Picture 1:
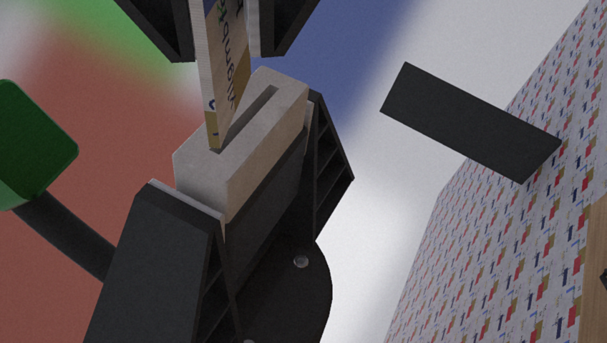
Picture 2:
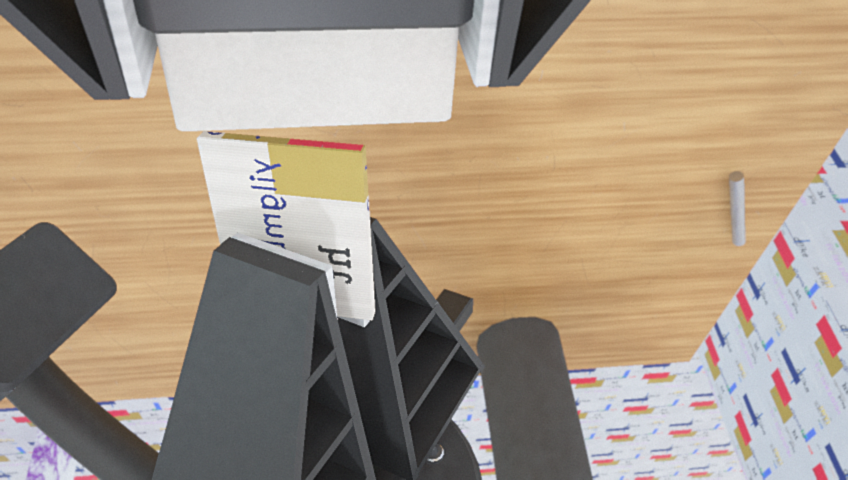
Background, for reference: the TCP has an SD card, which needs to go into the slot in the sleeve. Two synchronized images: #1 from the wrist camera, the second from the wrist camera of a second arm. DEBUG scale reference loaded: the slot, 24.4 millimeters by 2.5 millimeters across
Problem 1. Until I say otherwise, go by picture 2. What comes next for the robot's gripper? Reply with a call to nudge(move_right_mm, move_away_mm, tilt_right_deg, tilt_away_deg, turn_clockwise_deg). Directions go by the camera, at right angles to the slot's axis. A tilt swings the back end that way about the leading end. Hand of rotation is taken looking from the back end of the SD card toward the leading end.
nudge(5.3, 0.1, -2, 7, 18)
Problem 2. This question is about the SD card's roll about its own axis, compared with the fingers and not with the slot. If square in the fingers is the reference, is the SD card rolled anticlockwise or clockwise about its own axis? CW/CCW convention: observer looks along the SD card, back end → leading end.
Clockwise
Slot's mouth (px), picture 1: (246, 117)
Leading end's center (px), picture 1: (232, 108)
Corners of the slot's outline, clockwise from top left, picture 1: (269, 84), (279, 88), (219, 154), (208, 149)
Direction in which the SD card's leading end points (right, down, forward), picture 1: [-0.03, 0.71, 0.70]
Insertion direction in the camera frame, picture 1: [-0.11, 0.64, 0.76]
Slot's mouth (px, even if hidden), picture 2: (315, 99)
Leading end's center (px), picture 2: (280, 140)
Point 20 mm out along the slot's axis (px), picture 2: (322, 210)
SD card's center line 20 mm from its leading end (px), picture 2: (295, 252)
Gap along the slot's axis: 6.4 mm
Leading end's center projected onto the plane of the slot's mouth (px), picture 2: (276, 102)
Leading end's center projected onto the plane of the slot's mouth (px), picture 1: (231, 131)
